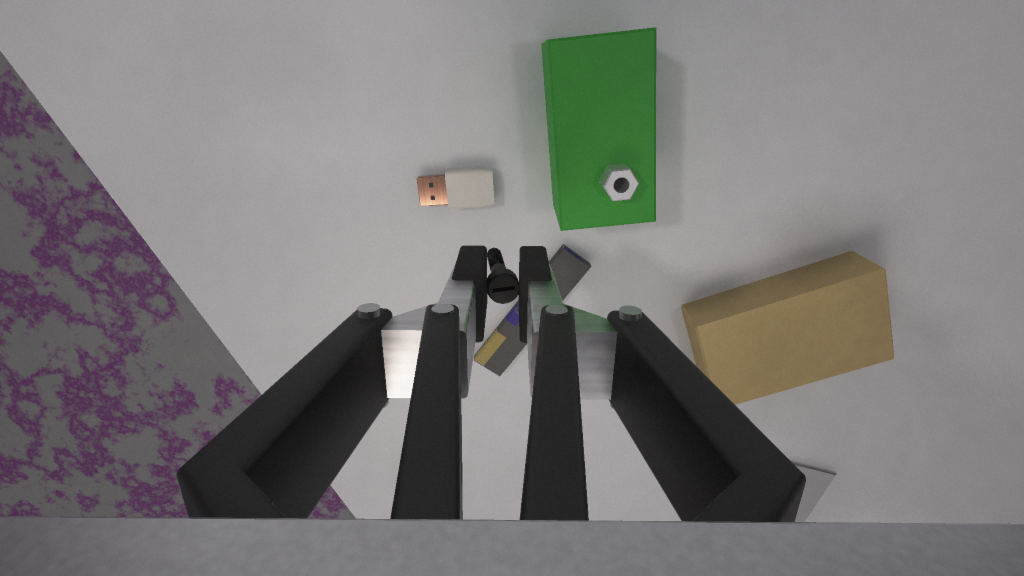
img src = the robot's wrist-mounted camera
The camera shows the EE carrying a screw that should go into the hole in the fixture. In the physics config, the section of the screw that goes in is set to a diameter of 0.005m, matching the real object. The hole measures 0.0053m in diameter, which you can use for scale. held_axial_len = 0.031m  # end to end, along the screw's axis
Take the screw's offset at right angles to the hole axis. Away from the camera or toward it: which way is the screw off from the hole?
away
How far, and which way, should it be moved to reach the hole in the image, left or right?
47 mm right
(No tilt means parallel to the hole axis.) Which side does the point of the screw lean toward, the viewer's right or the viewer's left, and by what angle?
The viewer's left, 7°
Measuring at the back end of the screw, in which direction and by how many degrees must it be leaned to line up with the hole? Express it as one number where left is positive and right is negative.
+7°
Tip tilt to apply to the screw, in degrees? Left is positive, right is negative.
-7°
